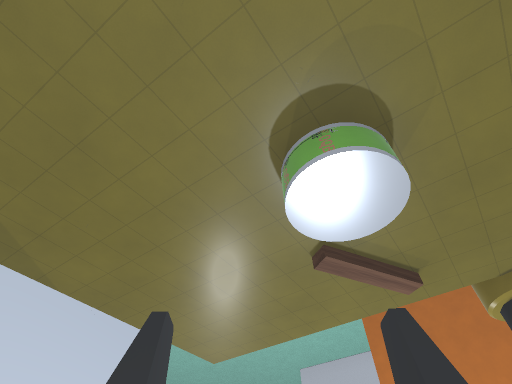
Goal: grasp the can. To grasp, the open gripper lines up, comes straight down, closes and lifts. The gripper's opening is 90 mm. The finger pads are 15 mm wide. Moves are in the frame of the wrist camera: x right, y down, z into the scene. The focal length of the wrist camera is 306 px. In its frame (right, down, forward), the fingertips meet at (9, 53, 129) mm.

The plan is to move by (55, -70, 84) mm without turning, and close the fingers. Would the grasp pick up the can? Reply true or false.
true

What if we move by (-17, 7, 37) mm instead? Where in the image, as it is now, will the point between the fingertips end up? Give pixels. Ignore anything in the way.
(241, 301)

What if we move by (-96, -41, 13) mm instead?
(69, 217)

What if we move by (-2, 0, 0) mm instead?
(273, 317)

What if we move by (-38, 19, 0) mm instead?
(187, 362)

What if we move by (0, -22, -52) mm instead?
(293, 316)

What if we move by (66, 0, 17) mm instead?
(412, 302)

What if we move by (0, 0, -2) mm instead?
(278, 319)

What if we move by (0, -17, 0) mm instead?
(278, 276)
